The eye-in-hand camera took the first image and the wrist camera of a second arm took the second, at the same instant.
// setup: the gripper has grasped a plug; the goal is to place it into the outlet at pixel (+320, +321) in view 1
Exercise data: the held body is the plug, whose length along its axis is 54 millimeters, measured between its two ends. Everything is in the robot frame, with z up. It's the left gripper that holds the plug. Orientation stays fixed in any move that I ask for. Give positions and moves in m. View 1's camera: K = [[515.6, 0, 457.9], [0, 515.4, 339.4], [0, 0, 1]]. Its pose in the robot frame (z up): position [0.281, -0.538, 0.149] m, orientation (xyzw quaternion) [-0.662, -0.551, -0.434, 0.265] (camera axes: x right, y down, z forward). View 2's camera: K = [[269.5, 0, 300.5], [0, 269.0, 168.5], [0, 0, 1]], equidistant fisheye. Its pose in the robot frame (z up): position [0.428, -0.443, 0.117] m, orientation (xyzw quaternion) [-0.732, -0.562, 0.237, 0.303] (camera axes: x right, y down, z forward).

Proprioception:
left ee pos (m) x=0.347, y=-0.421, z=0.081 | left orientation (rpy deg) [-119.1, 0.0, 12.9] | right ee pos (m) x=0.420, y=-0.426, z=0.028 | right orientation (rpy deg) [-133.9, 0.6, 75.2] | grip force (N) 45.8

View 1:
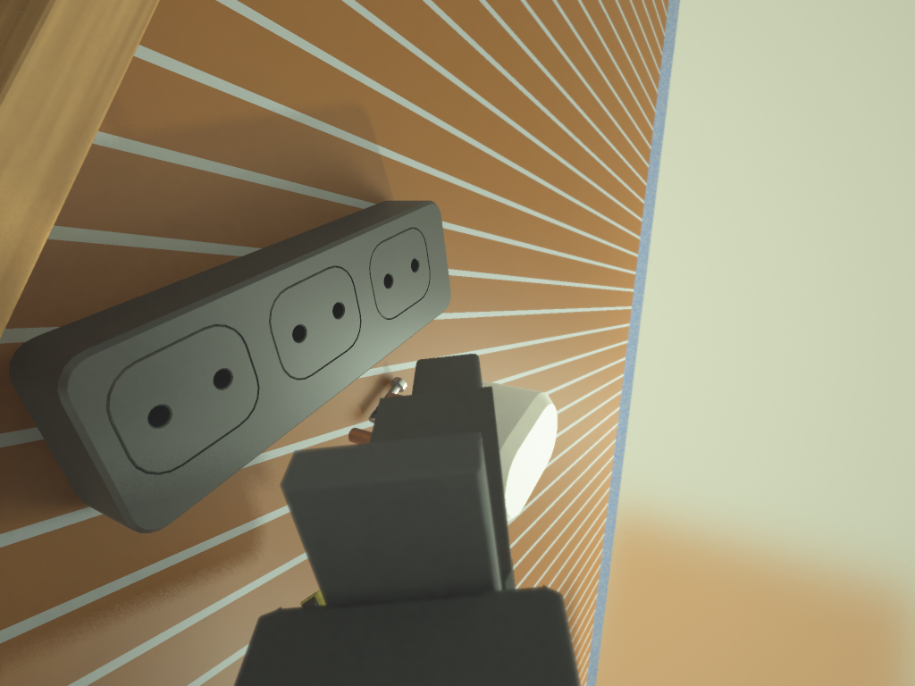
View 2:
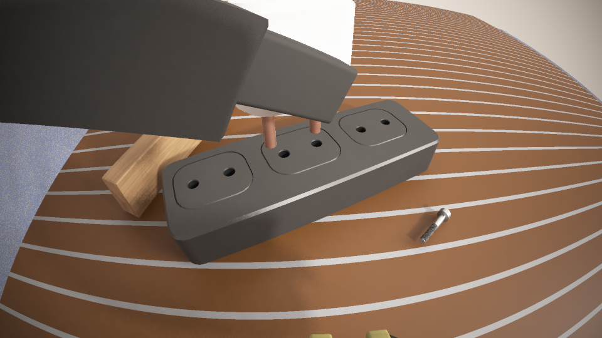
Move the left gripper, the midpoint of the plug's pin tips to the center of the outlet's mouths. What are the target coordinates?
x=0.322, y=-0.412, z=0.054
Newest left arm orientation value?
[-119.1, 0.0, 12.9]
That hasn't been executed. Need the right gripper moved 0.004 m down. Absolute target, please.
x=0.420, y=-0.426, z=0.024
